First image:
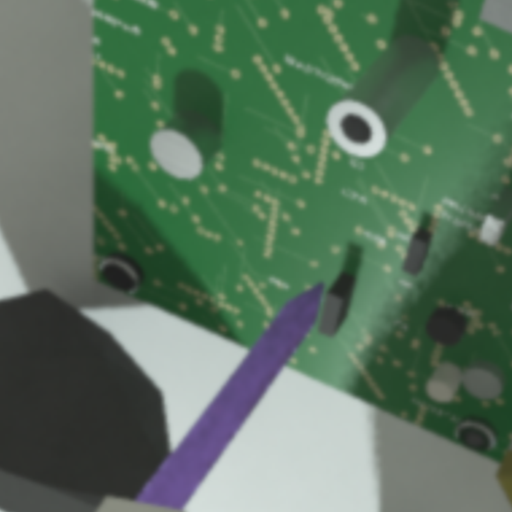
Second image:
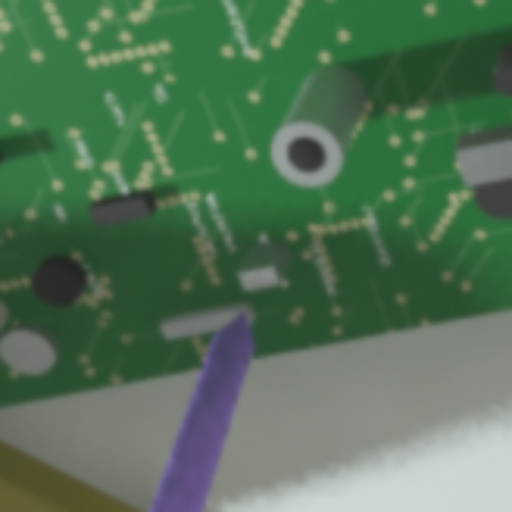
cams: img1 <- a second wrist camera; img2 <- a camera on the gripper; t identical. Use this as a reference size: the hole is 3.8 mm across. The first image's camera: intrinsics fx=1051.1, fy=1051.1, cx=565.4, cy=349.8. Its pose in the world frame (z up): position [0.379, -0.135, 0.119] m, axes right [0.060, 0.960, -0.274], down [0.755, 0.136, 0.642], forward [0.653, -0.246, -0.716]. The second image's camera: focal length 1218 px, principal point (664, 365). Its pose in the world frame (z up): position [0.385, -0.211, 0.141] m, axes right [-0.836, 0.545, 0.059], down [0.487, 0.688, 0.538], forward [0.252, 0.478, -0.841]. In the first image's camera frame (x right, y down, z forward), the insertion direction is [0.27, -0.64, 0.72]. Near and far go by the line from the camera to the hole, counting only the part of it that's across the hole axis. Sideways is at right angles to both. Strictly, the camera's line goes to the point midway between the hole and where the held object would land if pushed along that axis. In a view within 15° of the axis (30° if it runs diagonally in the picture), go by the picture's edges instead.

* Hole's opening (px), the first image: (356, 129)
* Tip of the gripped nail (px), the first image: (322, 283)
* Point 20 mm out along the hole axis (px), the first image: (267, 233)
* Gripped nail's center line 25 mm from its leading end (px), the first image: (192, 460)
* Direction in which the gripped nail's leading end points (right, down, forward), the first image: [0.24, -0.61, 0.75]
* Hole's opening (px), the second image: (306, 155)
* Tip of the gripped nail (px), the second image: (243, 314)
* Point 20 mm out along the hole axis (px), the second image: (261, 249)
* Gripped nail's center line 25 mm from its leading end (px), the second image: (181, 497)
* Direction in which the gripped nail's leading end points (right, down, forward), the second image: [-0.12, -0.54, 0.83]
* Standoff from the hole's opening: 19 mm
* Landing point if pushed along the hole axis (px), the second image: (288, 217)
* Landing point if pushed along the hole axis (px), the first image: (398, 179)

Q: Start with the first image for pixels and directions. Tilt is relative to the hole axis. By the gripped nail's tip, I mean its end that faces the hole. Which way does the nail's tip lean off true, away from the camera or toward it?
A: Away

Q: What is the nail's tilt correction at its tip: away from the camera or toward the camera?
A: The tip needs 3.3° toward the camera.

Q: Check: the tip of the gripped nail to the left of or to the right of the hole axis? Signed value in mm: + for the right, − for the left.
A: 7

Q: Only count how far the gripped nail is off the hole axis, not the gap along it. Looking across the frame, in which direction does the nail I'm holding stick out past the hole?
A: To the right.

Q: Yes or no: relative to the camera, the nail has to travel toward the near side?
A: Yes

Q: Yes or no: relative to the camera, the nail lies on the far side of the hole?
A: Yes
